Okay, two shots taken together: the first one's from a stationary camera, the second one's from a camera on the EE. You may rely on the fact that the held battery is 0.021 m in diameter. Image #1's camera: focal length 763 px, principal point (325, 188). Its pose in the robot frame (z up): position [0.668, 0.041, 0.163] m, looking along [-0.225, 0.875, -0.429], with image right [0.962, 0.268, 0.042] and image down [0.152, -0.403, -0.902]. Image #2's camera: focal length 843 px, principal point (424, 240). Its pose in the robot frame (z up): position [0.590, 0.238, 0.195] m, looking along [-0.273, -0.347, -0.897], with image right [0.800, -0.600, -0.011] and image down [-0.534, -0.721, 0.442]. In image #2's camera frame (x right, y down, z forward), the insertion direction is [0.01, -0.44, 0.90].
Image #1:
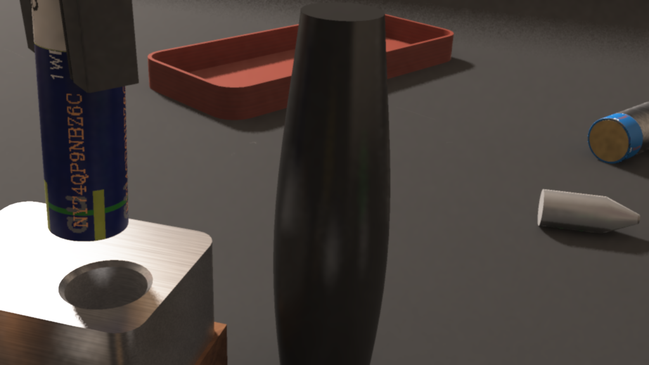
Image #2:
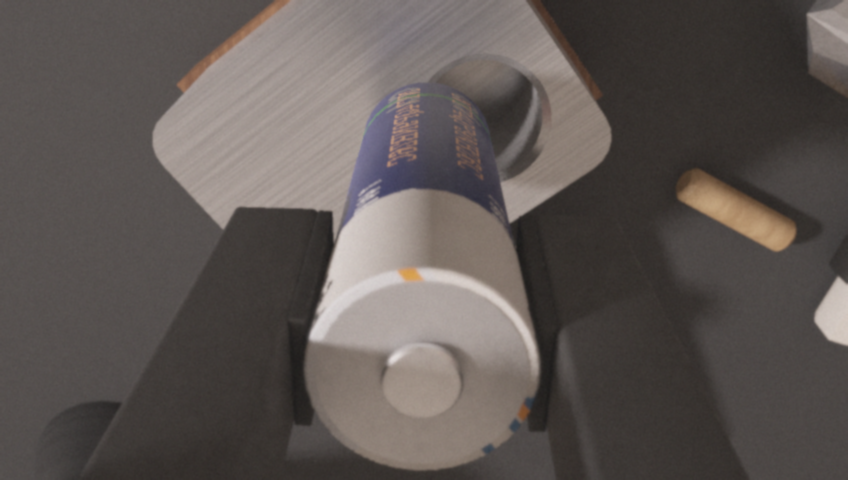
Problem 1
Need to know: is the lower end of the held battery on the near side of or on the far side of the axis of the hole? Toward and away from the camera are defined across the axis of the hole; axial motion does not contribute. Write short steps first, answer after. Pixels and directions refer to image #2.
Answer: Image #2: tip at (426, 144), hole at (482, 121)
Image #1: tip at (88, 224), hole at (106, 283)
Let g be the gap along the axis, d the offset away from image #2's camera, and s the offset to the right in image #2
s ≈ -9.9 mm
In image #2 it looks 2.1 mm out along the axis: 0.32 g + 0.94 d + 0.1 s = 2.1
In image #1 it looks 16.3 mm out along the axis: 0.85 g - 0.22 d - 0.48 s = 16.3
Solving: g = 13.3 mm, d = -1.2 mm
Final answer: Near side

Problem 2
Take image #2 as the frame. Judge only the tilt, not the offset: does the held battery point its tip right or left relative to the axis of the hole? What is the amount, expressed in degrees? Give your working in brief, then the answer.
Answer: Tip at (426, 144)
50 mm back along its center line: (423, 278)
If it were straight, that would be at (422, 297)
The difference has a component of 3.0 px right
At about 9.0 px/mm, that's 3.0 / 9.0 = 0.3 mm
Its tail end leans asin(0.3 / 50) = 0° that way
Final answer: 0°

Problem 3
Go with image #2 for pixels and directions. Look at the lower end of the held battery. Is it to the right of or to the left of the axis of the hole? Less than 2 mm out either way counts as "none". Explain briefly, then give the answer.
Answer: Tip at (426, 144), hole at (482, 121)
Gap along the axis ≈ 13.3 mm
Pushed straight in, it lands at (427, 119)
Its miss has a component of 55.3 px left
Scale that way ≈ 5.59 px/mm
Offset = 55.3 / 5.59 = 9.9 mm
Final answer: Left

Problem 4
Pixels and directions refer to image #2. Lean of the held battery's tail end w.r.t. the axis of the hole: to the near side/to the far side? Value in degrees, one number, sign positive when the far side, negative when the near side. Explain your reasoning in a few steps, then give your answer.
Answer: If it were straight, the held battery would be seen about 20° from end-on
It's seen about 17° from end-on
Its tail end leans 20 - 17 = 3° to the near side, so its tip points to the far side
Final answer: -3

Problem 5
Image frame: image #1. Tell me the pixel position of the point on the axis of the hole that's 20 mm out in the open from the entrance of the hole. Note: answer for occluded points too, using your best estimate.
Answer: (99, 217)

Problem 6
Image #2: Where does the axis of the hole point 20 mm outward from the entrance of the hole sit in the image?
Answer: (489, 161)

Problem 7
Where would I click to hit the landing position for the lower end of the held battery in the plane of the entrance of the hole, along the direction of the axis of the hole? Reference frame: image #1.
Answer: (93, 266)

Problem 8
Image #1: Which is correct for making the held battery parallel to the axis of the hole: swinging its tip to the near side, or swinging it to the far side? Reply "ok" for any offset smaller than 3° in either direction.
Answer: ok

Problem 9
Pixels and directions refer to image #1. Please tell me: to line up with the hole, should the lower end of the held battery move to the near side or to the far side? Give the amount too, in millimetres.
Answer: 9.5 mm to the near side

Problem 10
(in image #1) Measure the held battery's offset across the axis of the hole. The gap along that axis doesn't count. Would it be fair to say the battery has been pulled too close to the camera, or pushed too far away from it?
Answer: pushed
